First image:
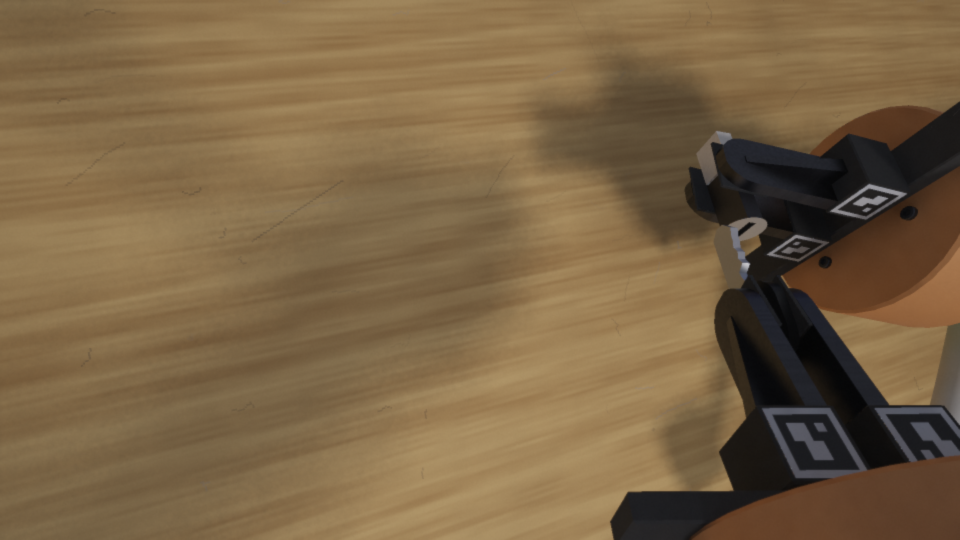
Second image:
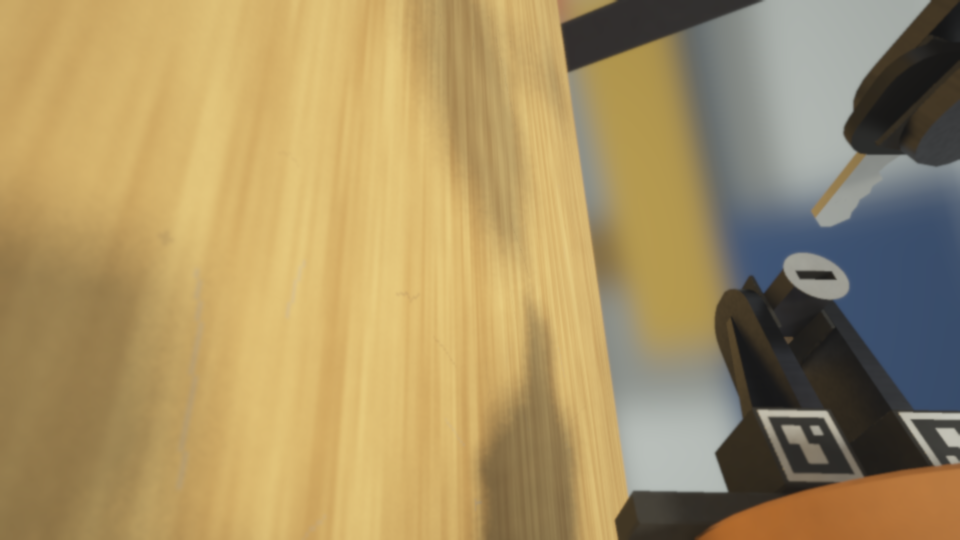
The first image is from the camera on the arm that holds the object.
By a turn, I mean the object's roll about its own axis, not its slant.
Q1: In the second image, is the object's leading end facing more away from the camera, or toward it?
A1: Away
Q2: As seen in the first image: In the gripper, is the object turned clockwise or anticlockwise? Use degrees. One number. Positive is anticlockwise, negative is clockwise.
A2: -11
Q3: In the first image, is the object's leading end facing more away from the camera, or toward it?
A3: Away
